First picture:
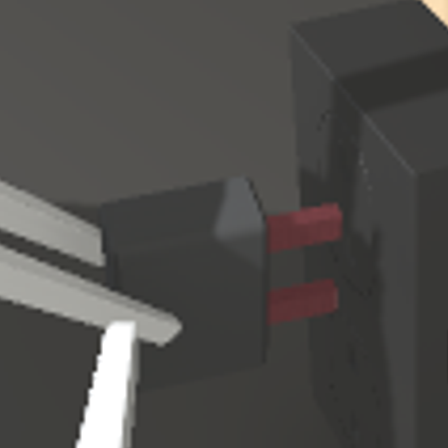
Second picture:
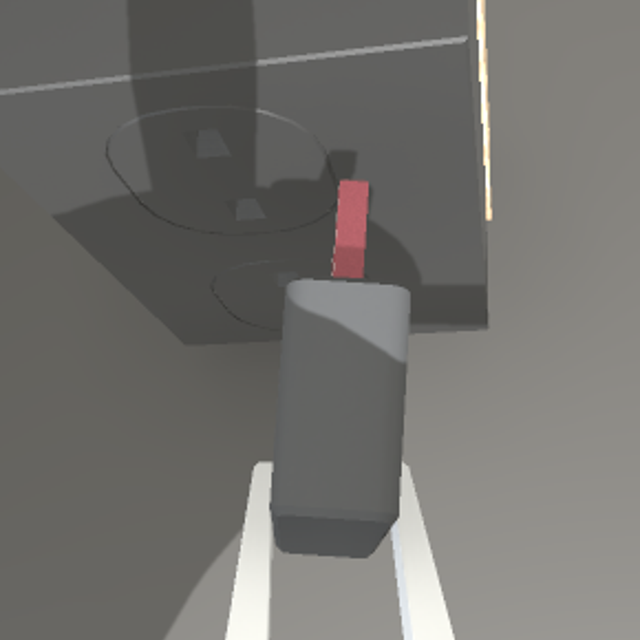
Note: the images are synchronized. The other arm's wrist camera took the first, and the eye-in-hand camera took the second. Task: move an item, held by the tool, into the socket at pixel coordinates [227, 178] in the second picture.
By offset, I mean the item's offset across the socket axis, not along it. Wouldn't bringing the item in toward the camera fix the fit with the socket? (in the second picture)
No
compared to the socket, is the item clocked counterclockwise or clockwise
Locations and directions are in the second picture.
clockwise
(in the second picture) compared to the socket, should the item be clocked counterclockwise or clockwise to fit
counterclockwise
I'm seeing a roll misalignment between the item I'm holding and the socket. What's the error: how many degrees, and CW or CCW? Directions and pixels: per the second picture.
12° CW
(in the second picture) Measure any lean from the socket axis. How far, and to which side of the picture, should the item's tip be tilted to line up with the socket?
3° to the left
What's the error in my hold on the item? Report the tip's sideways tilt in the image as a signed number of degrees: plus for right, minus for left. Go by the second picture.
3°
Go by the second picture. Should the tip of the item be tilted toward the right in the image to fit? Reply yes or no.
no
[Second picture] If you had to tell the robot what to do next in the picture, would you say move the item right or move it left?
I'd say move it left.
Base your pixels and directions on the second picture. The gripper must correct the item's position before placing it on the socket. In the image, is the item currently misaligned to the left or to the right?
To the right
